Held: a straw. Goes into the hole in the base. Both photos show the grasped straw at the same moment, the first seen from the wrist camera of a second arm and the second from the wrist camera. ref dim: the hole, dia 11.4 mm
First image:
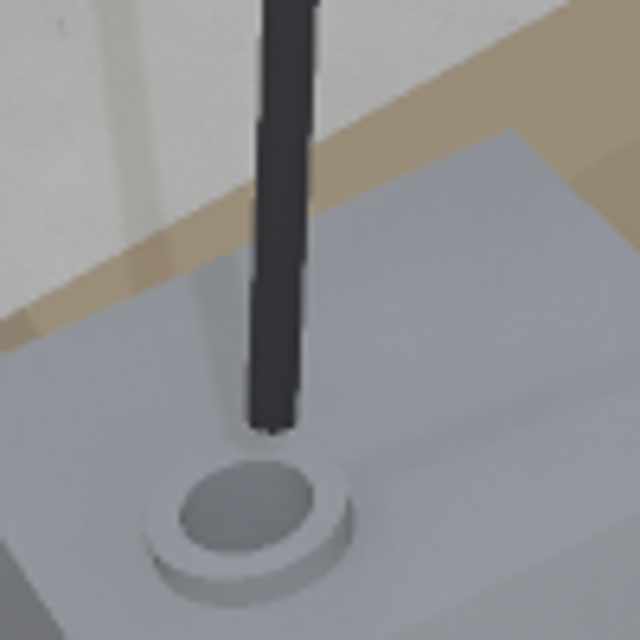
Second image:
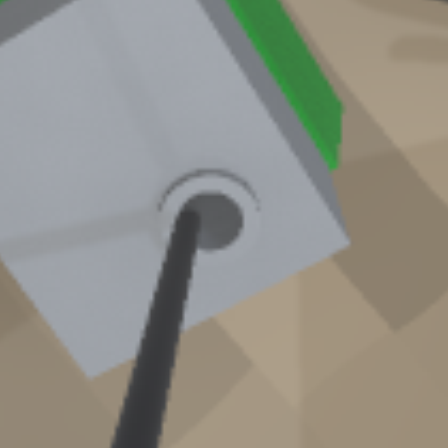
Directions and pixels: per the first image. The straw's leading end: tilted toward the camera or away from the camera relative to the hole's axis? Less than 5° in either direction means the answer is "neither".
neither
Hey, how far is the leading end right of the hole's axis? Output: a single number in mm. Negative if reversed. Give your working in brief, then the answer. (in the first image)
Leading end at (271, 417), hole at (246, 506)
Gap along the axis ≈ 6.2 mm
Pushed straight in, it lands at (285, 472)
Its miss has a component of 45.7 px right
Scale that way ≈ 12.03 px/mm
Offset = 45.7 / 12.03 = 3.8 mm
So: 3.8
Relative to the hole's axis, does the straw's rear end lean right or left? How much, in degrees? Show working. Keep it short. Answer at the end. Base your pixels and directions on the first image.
Leading end at (271, 417)
30 mm back along its center line: (285, 115)
If it were straight, that would be at (201, 130)
The difference has a component of 85.4 px right
At about 12.83 px/mm, that's 85.4 / 12.83 = 6.7 mm
Its rear end leans asin(6.7 / 30) = 13° that way, so its leading end points left
So: right, 13°
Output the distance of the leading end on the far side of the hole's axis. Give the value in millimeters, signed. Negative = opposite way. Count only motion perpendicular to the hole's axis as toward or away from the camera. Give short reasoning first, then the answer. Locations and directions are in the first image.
The first image: leading end at (271, 417), hole at (246, 506)
The second image: leading end at (188, 221), hole at (210, 221)
Let g be the gap along the axis, d the offset away from the first image's camera, and s the offset to the right in the first image
s ≈ 3.8 mm
In the first image it looks 6.5 mm out along the axis: 0.75 g + 0.66 d - 0.01 s = 6.5
In the second image it looks -3.6 mm across the axis (right is positive): -0.98 d - 0.19 s = -3.6
Solving: g = 6.1 mm, d = 2.9 mm
So: 2.9
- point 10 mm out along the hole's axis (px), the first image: (223, 416)
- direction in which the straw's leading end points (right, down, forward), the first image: [-0.09, 0.84, 0.53]
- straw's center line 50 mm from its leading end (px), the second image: (168, 305)
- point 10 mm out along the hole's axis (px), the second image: (211, 247)
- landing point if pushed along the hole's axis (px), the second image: (187, 206)
